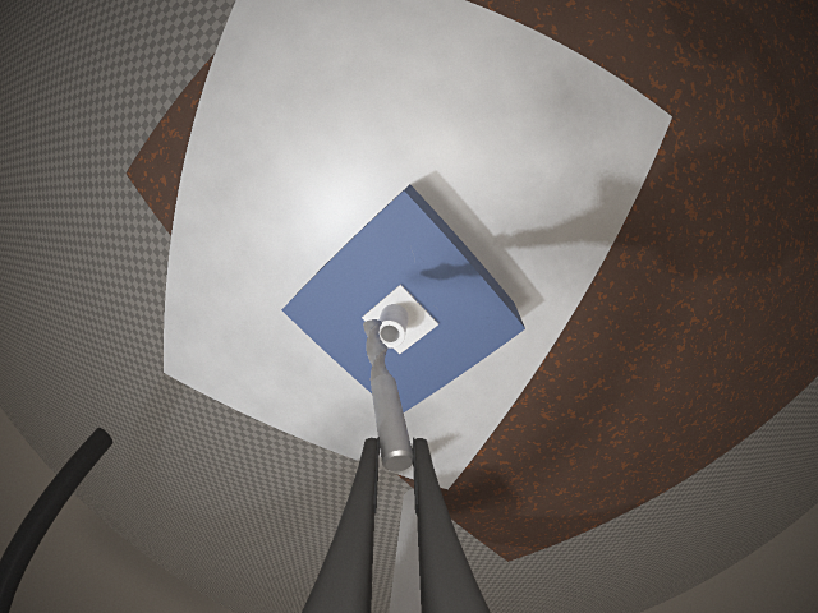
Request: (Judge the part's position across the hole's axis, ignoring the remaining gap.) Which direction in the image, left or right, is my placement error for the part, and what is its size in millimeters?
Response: Left, 12 mm
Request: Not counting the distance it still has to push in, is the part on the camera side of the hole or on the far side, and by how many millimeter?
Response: On the camera side, 23 mm.
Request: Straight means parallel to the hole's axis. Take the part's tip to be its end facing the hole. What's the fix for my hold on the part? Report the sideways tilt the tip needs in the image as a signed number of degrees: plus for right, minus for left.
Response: 14°
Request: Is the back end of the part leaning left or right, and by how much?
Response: Right, 14°
